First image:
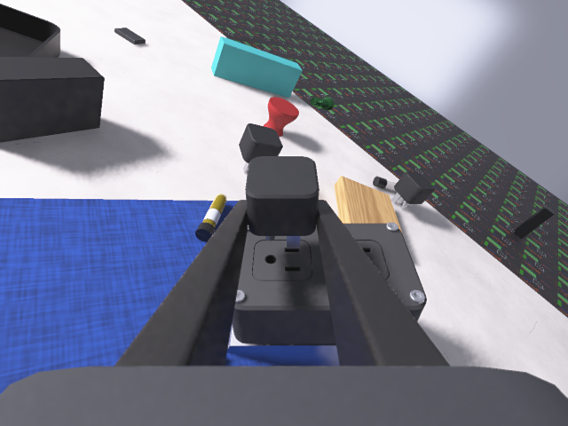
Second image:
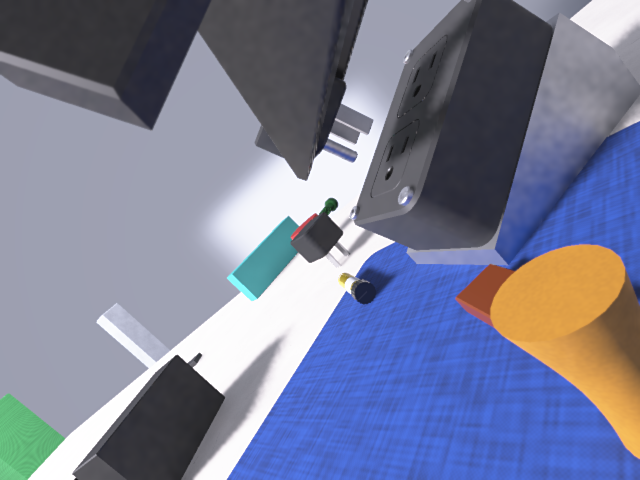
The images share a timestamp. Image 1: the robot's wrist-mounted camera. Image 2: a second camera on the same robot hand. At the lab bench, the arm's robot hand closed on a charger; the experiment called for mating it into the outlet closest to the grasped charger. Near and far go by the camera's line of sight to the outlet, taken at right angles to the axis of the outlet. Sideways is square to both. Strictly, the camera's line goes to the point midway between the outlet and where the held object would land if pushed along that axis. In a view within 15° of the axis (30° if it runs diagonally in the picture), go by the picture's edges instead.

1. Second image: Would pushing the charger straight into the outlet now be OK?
Yes. It's lined up and straight, so slide it straight in.
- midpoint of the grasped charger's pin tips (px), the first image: (282, 238)
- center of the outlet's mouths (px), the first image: (282, 259)
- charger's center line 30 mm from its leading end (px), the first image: (282, 189)
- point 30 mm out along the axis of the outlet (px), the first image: (282, 216)
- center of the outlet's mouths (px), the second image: (393, 160)
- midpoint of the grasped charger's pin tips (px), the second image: (360, 144)
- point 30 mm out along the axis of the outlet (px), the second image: (326, 128)
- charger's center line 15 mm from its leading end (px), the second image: (326, 128)
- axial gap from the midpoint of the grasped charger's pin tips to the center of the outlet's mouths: 15 mm
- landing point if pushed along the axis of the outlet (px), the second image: (393, 160)
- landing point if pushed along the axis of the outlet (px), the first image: (282, 258)

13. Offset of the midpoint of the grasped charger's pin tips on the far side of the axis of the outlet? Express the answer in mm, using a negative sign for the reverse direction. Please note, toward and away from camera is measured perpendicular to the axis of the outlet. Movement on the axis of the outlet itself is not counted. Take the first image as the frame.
0
